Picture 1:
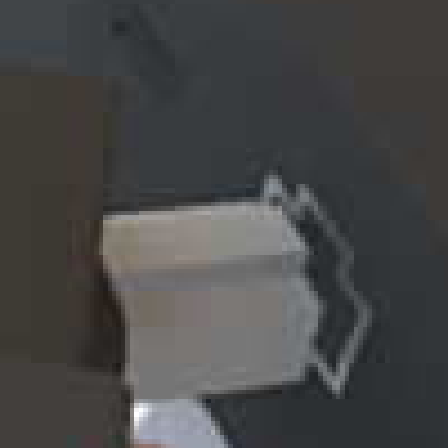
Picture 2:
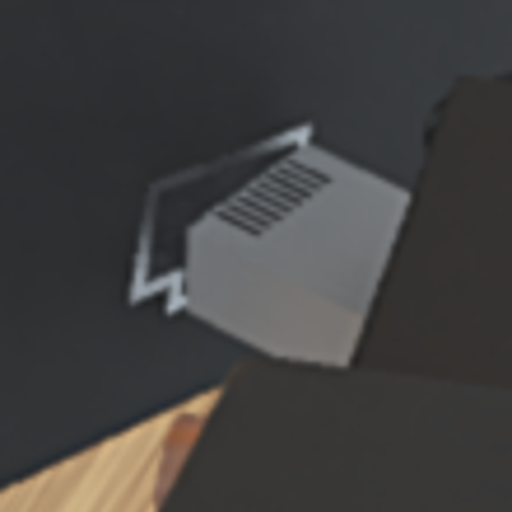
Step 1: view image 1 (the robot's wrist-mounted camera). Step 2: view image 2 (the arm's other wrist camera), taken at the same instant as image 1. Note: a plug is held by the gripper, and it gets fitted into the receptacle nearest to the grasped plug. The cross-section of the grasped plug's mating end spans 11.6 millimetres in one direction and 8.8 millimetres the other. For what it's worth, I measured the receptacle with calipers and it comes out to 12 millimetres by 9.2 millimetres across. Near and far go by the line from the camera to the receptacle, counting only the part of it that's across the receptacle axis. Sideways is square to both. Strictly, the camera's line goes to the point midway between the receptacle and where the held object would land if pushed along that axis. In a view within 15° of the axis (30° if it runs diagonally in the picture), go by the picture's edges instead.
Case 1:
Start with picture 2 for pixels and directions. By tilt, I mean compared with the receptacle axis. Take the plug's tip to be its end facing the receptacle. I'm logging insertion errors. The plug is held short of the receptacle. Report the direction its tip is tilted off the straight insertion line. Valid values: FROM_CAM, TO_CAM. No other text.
TO_CAM
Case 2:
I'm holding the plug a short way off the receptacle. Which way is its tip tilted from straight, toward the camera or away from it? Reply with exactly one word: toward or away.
toward
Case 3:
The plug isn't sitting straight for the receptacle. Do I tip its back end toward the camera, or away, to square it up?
Toward
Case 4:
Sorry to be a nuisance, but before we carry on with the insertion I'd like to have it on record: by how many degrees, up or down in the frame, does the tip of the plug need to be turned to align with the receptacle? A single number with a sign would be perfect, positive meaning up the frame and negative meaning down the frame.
+6°
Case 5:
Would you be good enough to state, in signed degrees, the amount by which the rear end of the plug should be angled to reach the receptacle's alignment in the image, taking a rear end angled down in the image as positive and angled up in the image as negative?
+6°
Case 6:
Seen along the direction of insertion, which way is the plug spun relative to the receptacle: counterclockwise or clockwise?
It's spun counterclockwise.
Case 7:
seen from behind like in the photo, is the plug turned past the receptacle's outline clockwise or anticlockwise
anticlockwise
